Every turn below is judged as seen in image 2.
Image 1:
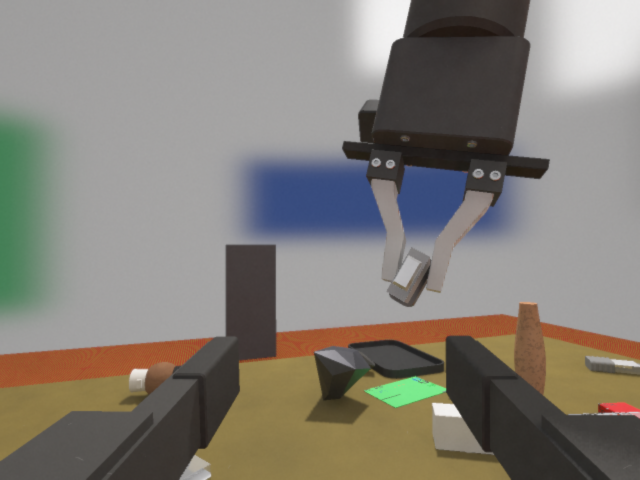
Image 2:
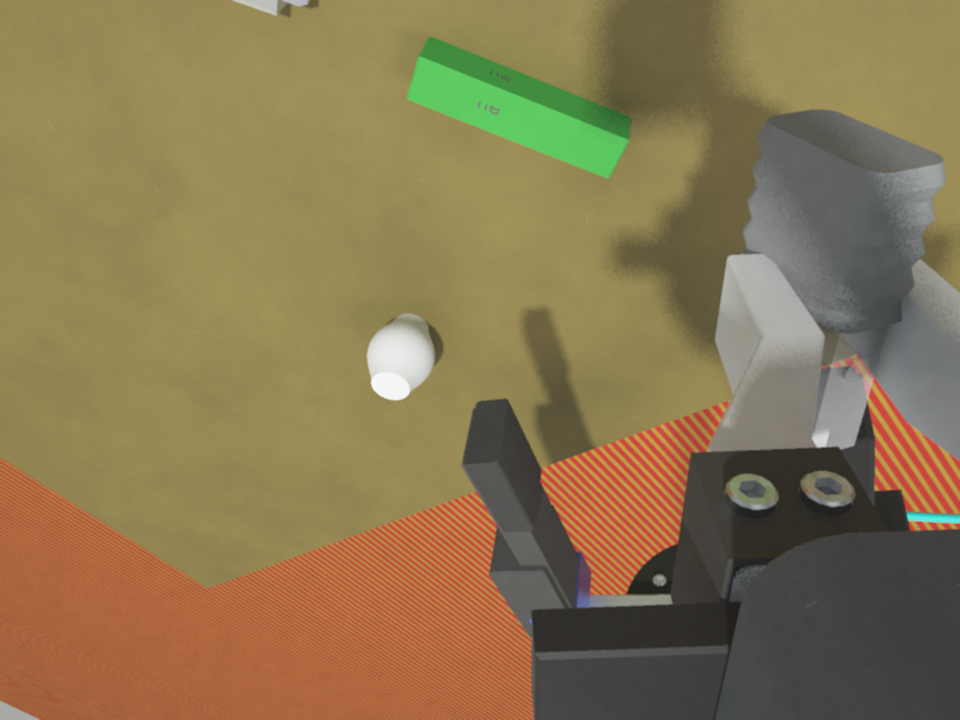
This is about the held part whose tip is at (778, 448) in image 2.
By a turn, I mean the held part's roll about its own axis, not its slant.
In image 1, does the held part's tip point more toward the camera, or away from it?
toward
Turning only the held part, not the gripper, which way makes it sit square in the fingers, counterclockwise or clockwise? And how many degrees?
18° clockwise
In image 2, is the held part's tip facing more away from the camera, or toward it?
away
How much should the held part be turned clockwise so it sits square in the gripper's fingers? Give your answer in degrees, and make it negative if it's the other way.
18
